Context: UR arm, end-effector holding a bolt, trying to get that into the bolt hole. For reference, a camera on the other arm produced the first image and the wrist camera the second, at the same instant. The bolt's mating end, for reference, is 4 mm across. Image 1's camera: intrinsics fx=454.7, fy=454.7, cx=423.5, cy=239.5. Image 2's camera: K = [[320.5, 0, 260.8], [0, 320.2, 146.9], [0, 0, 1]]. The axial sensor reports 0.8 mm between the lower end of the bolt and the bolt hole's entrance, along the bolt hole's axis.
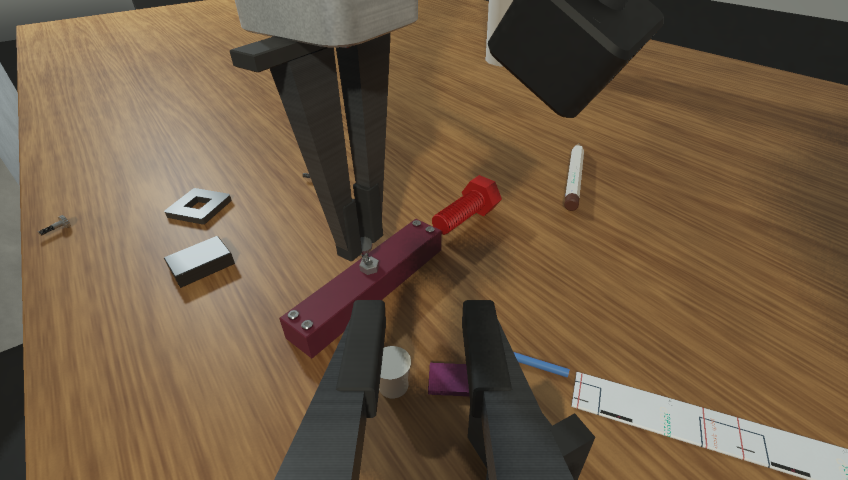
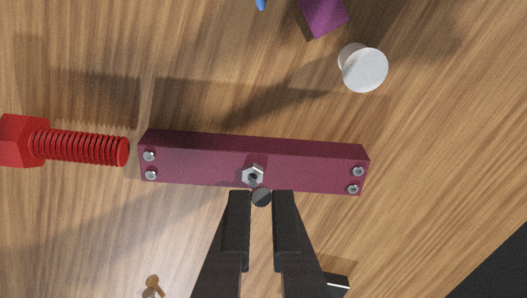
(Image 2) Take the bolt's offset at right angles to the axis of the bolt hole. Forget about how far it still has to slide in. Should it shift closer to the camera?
Yes
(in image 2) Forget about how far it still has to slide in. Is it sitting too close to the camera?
No
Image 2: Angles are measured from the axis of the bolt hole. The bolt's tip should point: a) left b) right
b
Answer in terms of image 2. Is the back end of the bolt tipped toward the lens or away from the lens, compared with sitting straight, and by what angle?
Toward the lens, 16°
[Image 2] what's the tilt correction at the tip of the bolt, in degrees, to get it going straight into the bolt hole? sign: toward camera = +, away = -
+16°
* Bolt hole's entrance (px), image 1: (369, 262)
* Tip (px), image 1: (365, 259)
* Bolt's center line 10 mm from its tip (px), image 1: (364, 251)
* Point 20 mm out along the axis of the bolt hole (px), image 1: (365, 235)
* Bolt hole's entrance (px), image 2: (252, 177)
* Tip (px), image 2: (252, 182)
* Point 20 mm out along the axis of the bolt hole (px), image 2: (251, 204)
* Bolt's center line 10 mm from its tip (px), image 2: (257, 190)
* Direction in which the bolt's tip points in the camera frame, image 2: [-0.25, -0.26, 0.93]
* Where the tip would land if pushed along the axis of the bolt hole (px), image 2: (252, 181)
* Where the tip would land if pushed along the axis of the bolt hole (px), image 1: (365, 260)
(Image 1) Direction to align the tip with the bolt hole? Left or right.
Right
